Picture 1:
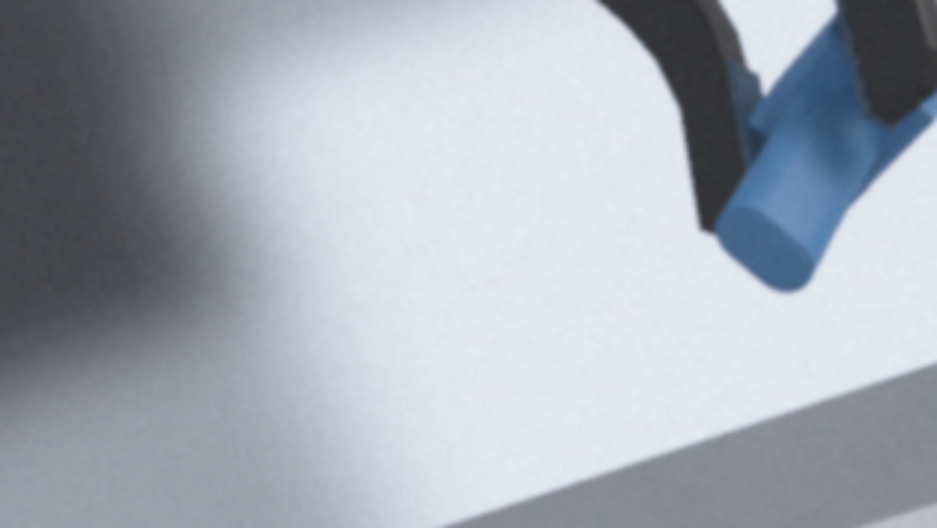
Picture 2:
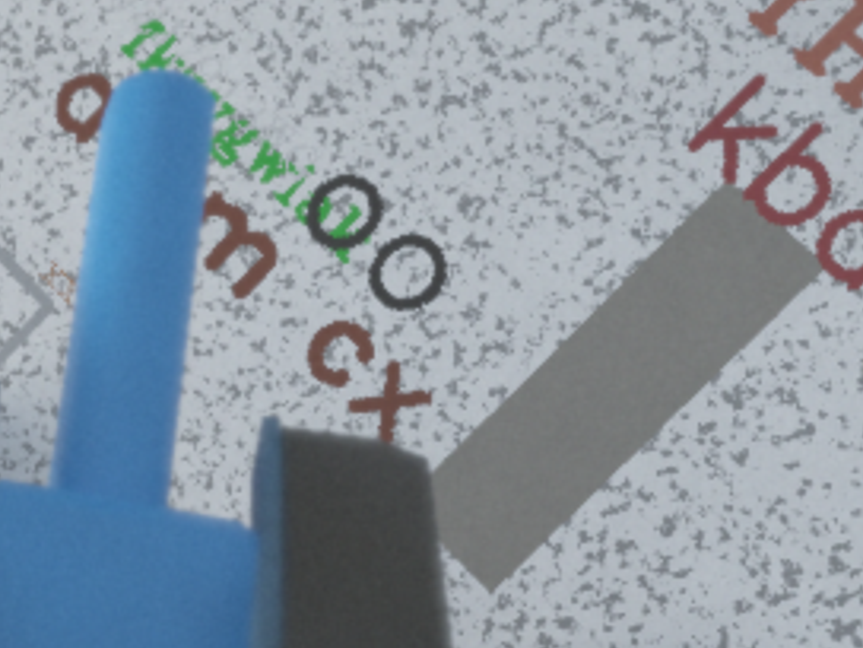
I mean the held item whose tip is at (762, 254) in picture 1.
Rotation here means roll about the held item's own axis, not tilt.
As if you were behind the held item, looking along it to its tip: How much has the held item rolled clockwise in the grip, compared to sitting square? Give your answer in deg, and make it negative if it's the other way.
8
